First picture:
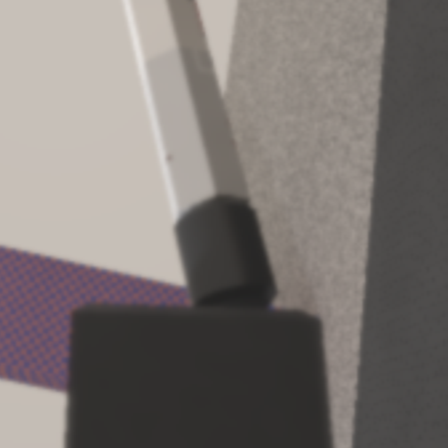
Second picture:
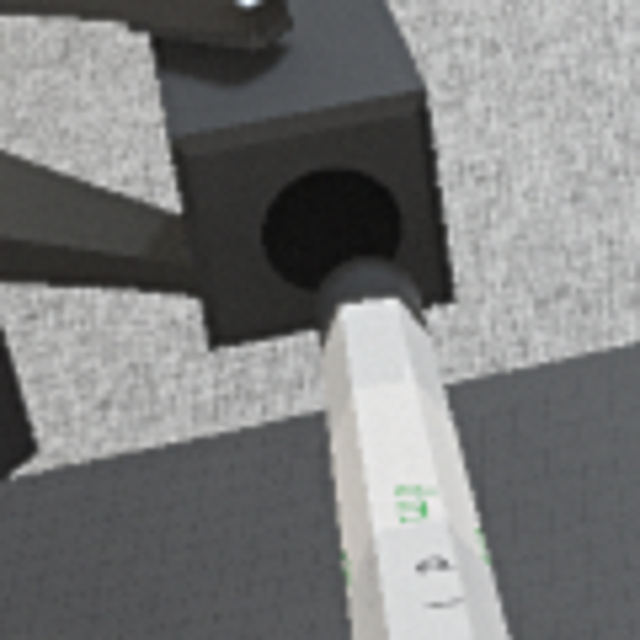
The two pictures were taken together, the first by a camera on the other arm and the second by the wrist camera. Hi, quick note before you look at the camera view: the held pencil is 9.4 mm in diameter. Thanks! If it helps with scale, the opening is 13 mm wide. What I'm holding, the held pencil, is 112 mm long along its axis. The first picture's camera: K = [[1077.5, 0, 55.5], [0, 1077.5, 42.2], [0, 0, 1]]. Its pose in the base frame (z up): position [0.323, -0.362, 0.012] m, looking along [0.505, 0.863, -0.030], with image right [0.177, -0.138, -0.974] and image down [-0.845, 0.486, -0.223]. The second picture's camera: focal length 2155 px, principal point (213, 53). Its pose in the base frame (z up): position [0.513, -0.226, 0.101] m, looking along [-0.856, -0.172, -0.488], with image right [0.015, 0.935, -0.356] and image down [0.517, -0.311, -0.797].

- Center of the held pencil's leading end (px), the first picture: (237, 310)
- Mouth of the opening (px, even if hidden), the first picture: (192, 354)
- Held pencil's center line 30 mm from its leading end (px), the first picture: (176, 71)
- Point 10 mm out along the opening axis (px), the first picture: (191, 263)
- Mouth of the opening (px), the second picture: (332, 231)
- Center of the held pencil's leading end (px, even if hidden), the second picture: (367, 303)
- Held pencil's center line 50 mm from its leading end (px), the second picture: (412, 546)
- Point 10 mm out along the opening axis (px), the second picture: (349, 285)
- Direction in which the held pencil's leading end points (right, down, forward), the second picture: [0.01, -0.21, 0.98]
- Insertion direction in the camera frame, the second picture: [-0.10, -0.39, 0.92]
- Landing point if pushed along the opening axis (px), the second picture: (357, 273)
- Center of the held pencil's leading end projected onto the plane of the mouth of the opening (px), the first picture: (239, 362)

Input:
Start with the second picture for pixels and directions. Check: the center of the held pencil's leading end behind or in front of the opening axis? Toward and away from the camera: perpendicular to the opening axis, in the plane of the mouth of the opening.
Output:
Behind

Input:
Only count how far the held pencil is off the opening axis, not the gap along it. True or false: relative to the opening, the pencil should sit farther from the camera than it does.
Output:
False

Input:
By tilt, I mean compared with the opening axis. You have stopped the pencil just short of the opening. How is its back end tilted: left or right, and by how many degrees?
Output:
Left, 2.6°

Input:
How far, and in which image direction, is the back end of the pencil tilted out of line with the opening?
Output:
2.6° to the left

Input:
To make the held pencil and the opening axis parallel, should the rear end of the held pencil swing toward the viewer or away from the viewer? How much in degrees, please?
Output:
Away, 12.3°

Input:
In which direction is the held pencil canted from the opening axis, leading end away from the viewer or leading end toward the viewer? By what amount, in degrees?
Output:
Away, 12.3°

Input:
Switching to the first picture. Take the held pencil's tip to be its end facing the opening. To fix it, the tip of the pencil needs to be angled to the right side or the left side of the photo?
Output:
It needs to be angled to the left side.

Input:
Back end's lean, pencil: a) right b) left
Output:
b

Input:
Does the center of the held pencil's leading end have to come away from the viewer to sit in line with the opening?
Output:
No

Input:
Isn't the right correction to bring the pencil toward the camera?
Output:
Yes
